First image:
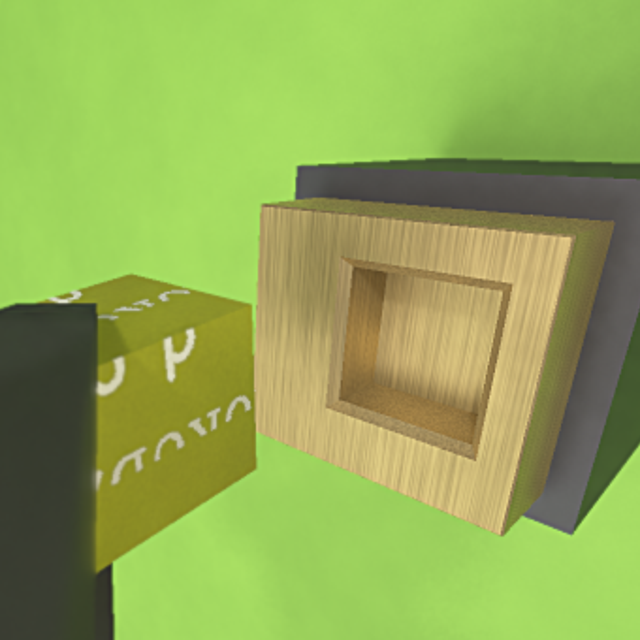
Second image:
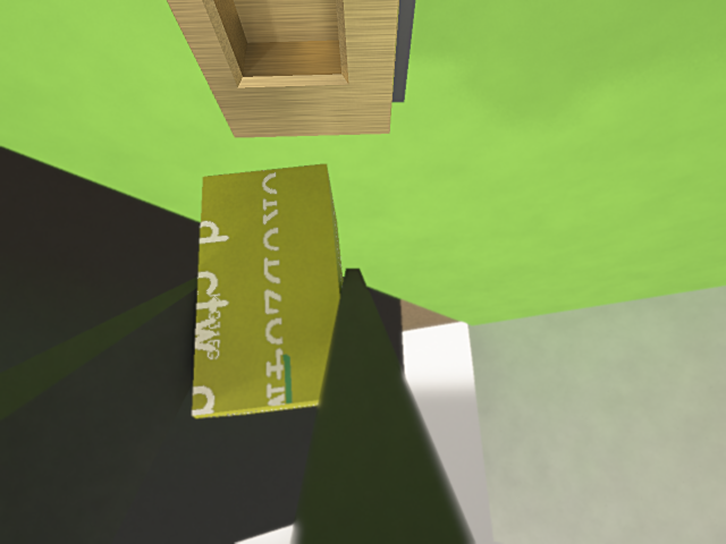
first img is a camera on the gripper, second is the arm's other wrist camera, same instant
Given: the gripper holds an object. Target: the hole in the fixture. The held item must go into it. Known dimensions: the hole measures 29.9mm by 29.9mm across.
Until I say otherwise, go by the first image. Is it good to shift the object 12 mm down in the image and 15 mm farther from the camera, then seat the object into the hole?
No. That move goes the wrong way. Tilt the object's back end 4° up in the image and 4° closer to the camera, pivoting on its tip. Move the object 12 mm down in the image and 15 mm closer to the camera. Then guide it straight in.
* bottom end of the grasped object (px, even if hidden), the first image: [194, 367]
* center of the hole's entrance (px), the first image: [405, 355]
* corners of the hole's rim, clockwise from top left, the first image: [347, 267], [498, 293], [467, 448], [334, 402]
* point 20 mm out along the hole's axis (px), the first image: [348, 381]
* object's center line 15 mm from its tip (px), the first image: [126, 398]
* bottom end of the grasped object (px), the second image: [279, 201]
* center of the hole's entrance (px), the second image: [280, 32]
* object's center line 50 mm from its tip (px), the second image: [287, 392]
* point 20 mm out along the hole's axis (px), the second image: [275, 89]
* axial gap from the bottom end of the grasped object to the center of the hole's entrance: 39 mm
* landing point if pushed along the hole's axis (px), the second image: [287, 93]
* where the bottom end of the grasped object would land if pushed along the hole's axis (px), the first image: [323, 323]
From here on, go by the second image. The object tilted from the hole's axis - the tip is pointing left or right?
left
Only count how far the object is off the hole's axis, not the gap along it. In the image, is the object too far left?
No
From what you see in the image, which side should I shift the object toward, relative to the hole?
The left
